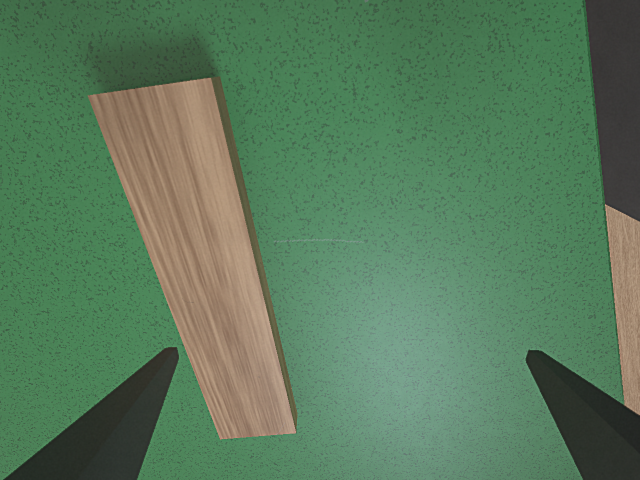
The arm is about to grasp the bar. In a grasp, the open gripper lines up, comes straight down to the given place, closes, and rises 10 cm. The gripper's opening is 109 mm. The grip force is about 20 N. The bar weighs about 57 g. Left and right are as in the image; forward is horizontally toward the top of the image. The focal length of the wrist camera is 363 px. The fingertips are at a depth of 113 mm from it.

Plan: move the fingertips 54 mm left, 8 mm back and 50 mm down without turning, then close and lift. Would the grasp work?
Yes.

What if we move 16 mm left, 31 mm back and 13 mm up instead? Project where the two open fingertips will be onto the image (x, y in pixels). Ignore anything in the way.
[130, 453] and [472, 456]

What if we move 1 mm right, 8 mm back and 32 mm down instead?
[212, 310] and [483, 312]

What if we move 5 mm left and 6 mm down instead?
[169, 339] and [502, 341]

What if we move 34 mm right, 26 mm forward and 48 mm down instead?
[294, 216] and [567, 217]
